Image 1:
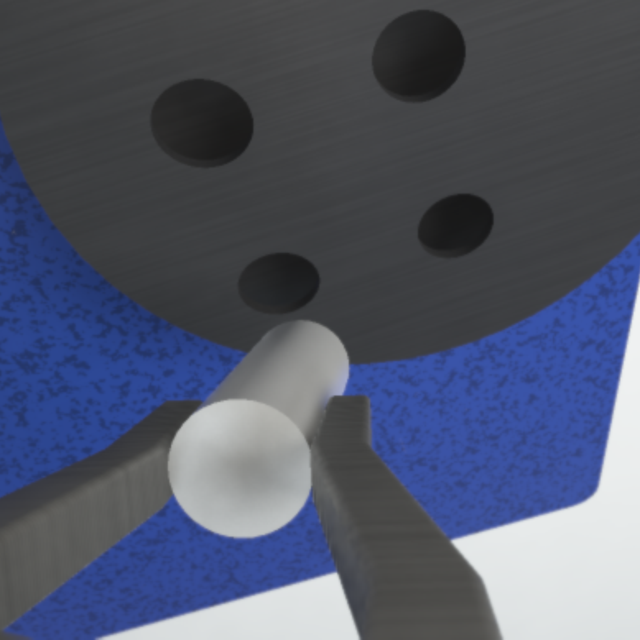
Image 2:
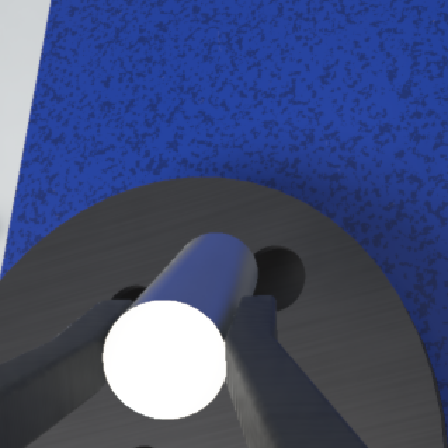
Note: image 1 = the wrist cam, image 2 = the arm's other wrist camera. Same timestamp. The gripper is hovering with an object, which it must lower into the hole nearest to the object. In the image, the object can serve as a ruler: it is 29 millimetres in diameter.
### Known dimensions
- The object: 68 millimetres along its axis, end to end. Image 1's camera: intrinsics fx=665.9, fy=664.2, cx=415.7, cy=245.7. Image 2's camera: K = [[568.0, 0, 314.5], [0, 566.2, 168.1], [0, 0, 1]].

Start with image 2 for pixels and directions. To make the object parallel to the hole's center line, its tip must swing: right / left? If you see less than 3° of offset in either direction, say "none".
right
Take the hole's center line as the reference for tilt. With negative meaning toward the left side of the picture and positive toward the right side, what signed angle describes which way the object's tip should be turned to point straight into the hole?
+12.1°
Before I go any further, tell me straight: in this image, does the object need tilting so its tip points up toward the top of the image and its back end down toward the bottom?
No
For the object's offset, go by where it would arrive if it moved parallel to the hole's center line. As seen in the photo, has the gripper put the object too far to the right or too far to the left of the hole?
It has put it too far to the left.
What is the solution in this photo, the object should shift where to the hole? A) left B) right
B
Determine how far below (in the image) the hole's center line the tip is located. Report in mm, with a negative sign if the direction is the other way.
10
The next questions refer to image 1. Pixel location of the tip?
[301, 367]
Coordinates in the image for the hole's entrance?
[279, 284]
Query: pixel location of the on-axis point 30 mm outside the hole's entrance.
[287, 342]
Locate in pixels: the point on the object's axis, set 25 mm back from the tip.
[284, 395]
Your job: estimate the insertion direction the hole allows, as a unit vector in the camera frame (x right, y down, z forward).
[-0.24, -0.60, 0.76]
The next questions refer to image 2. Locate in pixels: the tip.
[216, 272]
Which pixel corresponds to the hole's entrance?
[272, 278]
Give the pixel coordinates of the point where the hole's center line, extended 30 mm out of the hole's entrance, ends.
[248, 260]
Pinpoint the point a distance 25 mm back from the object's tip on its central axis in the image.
[202, 297]
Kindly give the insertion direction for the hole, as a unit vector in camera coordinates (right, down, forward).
[0.25, 0.41, 0.88]
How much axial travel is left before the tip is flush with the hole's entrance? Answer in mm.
51 mm
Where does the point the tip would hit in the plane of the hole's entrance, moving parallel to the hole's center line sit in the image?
[264, 301]
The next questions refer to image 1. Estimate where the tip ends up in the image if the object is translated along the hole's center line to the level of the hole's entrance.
[285, 262]
